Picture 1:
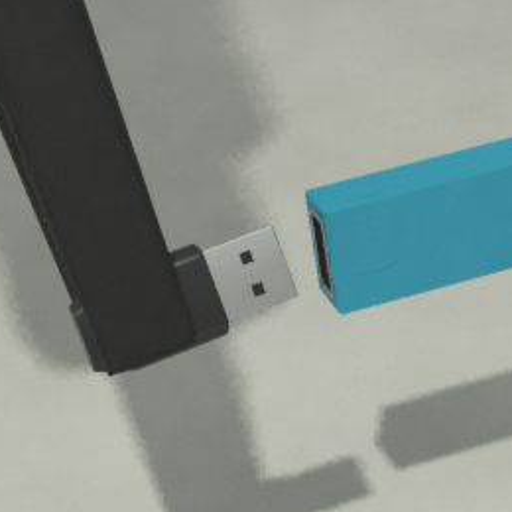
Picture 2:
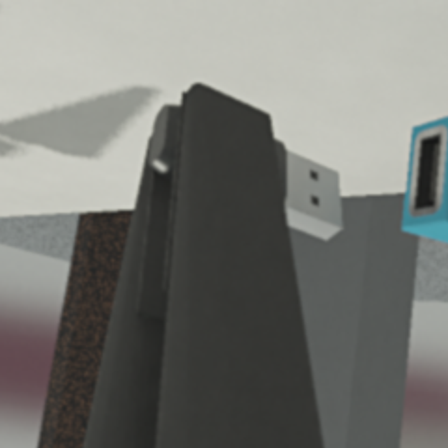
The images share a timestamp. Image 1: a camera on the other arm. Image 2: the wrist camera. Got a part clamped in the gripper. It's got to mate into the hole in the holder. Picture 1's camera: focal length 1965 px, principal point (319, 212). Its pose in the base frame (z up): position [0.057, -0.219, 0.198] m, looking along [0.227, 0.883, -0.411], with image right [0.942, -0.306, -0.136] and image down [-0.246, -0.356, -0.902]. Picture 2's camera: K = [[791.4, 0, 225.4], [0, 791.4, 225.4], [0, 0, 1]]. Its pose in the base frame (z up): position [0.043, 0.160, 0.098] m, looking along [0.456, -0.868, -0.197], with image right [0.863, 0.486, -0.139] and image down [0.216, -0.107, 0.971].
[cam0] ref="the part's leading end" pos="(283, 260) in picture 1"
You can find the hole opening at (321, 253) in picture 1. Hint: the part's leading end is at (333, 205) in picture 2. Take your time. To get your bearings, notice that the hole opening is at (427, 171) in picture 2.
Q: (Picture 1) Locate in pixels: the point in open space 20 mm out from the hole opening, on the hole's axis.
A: (205, 283)
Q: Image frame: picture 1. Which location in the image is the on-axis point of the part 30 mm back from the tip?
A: (104, 330)
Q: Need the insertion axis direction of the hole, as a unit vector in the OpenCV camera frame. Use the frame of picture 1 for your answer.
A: [0.94, -0.25, 0.23]
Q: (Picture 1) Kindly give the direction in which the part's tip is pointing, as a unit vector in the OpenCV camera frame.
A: [0.91, -0.35, 0.21]
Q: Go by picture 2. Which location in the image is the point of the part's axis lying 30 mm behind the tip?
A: (179, 142)
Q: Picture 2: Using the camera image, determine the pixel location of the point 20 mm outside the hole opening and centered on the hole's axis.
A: (330, 139)
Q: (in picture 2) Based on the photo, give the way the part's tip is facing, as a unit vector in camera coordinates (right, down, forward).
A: [0.86, 0.32, 0.41]
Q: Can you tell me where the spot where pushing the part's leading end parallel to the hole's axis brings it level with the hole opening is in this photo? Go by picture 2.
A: (376, 217)
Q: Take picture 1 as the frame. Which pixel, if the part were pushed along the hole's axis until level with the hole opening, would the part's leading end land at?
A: (339, 245)
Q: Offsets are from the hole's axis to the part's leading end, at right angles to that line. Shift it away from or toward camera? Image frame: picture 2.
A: Toward
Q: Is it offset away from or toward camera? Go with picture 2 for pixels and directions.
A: Away
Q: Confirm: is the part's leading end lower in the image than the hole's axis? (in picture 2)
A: Yes
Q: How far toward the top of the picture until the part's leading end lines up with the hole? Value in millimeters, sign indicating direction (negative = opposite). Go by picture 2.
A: 10
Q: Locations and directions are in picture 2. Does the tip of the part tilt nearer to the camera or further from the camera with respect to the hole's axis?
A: Nearer
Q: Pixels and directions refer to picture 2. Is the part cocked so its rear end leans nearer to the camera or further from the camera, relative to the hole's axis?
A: Further
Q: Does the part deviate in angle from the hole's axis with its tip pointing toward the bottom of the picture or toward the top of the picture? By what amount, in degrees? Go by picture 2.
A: Down, 5.4°
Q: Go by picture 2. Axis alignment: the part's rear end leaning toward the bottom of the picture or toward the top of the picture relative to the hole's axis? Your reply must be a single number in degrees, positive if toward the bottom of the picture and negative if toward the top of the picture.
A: -5.4
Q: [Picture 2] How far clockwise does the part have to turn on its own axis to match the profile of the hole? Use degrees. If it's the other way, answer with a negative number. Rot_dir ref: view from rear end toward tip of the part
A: 23.0
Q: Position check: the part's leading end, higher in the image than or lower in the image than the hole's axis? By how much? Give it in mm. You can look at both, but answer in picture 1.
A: 0 mm
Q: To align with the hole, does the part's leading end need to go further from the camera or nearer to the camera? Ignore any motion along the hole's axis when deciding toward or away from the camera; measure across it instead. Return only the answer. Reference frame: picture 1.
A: Further
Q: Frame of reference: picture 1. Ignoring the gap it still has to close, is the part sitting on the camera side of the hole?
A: Yes
